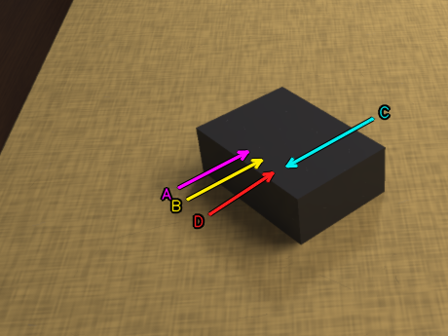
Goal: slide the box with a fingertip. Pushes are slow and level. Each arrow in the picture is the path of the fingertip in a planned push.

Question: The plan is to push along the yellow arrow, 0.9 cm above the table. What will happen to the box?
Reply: It slides, and turns clockwise by about 25° (seen from above).
